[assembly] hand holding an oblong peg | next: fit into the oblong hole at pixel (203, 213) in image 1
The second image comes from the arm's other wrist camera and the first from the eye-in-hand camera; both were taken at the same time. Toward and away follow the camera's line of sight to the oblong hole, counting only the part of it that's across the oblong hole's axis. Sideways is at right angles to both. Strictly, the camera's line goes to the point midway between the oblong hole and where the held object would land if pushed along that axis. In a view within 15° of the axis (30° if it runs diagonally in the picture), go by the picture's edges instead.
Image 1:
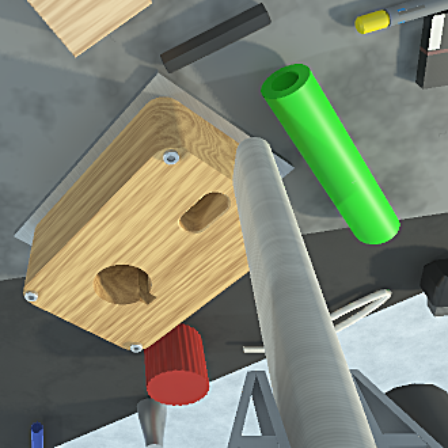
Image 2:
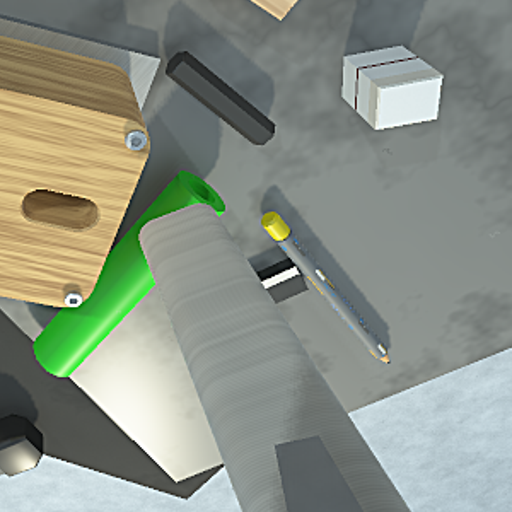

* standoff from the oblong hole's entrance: 10.2 mm
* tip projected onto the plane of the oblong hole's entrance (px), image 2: (171, 208)

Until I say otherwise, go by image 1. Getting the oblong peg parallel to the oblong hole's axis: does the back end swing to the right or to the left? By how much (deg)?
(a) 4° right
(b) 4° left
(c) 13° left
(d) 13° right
a
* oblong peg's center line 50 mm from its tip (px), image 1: (277, 263)
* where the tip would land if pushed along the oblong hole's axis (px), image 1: (244, 150)
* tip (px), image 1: (251, 166)
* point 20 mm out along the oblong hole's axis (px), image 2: (62, 253)
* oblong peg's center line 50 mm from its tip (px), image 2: (236, 344)

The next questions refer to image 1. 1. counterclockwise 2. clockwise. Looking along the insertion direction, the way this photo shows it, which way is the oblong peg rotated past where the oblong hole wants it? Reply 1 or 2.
1

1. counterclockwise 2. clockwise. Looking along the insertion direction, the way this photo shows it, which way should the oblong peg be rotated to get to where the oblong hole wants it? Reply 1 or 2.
2

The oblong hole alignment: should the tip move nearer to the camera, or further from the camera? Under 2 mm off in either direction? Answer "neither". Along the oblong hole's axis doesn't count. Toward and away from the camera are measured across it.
further
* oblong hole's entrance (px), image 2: (60, 210)

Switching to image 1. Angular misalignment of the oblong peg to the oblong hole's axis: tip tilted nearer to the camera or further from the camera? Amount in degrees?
further, 7°

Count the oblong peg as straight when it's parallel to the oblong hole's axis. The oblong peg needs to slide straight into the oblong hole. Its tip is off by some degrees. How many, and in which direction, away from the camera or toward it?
7 degrees, away from the camera.
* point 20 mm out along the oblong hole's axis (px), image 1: (212, 249)
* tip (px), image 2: (178, 228)

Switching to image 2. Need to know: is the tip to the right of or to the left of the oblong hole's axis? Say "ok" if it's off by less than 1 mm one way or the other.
right

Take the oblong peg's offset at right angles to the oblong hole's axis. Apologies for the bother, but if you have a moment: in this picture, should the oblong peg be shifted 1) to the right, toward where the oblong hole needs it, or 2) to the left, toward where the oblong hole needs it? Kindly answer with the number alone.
2
